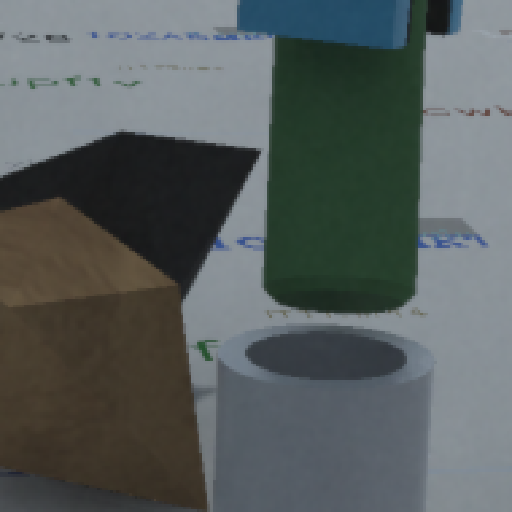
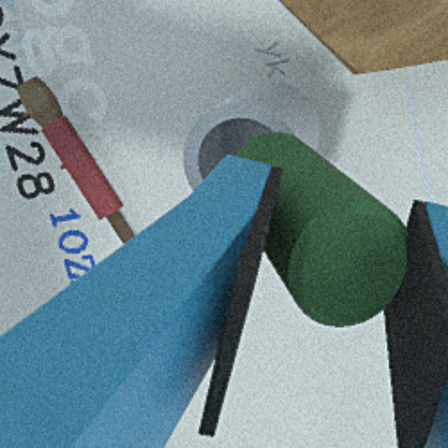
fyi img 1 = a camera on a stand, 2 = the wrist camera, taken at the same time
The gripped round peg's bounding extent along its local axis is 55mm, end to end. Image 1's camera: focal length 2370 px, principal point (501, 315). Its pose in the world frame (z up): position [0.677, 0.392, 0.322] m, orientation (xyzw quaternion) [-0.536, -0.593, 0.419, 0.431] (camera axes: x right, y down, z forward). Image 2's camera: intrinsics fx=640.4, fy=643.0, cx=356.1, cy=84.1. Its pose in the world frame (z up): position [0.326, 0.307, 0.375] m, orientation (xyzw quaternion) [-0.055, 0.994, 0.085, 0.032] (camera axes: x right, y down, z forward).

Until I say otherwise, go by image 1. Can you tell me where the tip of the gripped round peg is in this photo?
(339, 302)
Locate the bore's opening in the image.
(326, 355)
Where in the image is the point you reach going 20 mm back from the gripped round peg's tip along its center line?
(344, 166)
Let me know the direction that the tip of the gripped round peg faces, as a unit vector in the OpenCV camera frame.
[-0.03, 0.98, -0.18]
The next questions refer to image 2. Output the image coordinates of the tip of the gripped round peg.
(271, 175)
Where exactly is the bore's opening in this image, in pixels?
(242, 162)
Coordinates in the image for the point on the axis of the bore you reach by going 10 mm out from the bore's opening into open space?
(231, 174)
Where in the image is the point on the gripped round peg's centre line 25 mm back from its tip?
(302, 209)
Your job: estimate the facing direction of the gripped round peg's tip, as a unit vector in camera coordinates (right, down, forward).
[-0.38, -0.15, 0.91]
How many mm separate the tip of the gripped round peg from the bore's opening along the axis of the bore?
5.4 mm
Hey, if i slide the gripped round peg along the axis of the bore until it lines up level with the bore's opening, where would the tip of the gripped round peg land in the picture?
(275, 168)
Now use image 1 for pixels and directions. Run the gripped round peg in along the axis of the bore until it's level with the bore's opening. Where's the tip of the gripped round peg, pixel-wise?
(337, 338)
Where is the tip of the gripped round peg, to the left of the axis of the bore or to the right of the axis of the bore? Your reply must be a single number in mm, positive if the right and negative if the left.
1.4
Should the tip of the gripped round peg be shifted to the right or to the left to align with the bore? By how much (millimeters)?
left, 1.4 mm
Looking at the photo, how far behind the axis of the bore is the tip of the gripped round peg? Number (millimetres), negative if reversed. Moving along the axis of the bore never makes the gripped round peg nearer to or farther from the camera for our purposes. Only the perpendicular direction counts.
8.4
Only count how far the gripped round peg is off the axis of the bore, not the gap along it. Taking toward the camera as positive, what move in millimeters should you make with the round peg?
8.4 mm
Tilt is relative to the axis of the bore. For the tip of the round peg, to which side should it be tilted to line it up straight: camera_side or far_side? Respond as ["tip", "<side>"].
["tip", "far_side"]
